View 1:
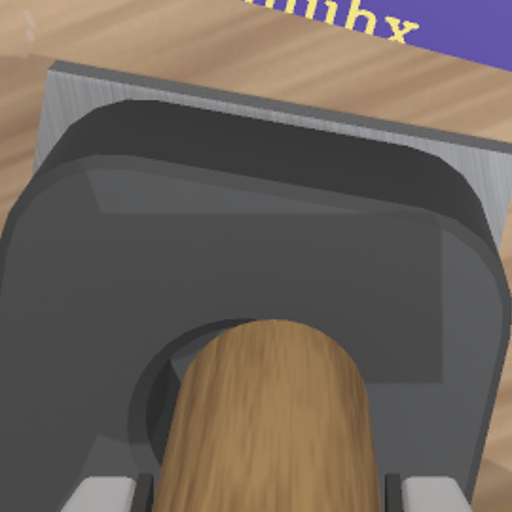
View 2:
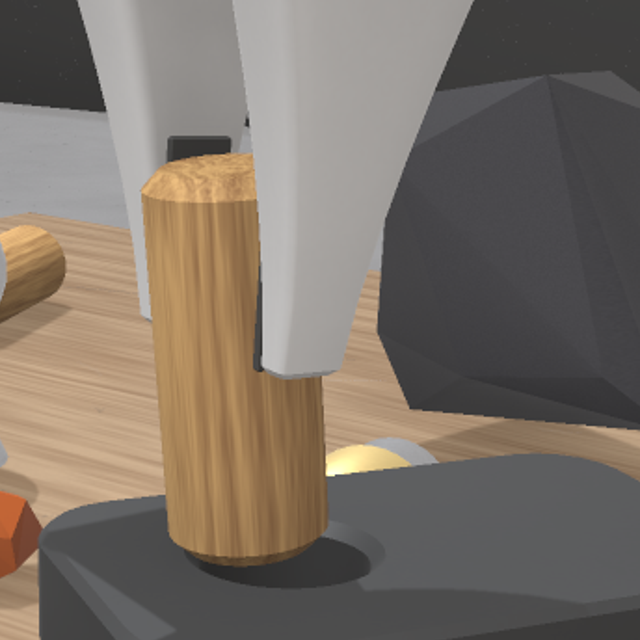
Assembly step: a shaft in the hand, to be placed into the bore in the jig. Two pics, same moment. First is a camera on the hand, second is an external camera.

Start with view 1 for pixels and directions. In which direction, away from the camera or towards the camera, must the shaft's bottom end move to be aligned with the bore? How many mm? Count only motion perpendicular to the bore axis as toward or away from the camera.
3.3 mm away
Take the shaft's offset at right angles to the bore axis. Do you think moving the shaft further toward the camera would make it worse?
Yes
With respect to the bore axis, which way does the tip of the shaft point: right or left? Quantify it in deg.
1° left
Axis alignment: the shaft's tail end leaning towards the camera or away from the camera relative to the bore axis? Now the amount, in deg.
5° towards
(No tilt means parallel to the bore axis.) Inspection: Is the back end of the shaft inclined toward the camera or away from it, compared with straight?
The back end is inclined 5° toward the camera.
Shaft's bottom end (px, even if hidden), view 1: (273, 403)
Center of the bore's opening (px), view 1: (245, 428)
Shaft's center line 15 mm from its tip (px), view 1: (270, 470)
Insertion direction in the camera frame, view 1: [0.00, -0.22, 0.98]
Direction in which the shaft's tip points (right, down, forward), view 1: [-0.02, -0.14, 0.99]
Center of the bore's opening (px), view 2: (284, 550)
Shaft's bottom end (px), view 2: (249, 541)
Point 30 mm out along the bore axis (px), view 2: (291, 298)
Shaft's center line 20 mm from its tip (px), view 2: (239, 377)
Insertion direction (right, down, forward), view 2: [-0.03, 0.95, 0.31]
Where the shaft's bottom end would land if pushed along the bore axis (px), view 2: (249, 547)
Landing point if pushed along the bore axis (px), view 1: (273, 400)
